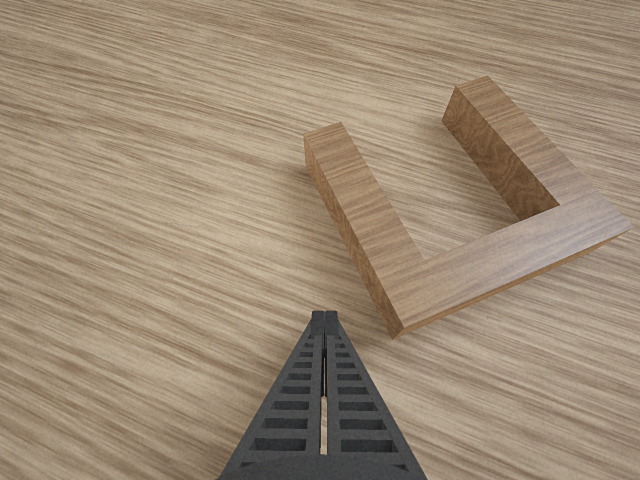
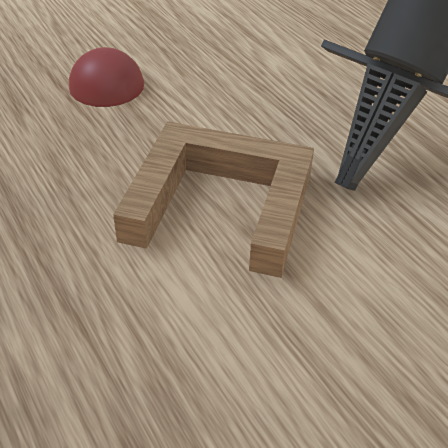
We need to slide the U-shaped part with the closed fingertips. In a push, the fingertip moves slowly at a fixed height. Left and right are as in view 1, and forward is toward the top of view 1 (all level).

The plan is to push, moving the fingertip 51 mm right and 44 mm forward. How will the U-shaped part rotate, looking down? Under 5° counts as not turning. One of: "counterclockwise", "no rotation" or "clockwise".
no rotation

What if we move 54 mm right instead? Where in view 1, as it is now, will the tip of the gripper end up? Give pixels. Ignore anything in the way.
[441, 330]
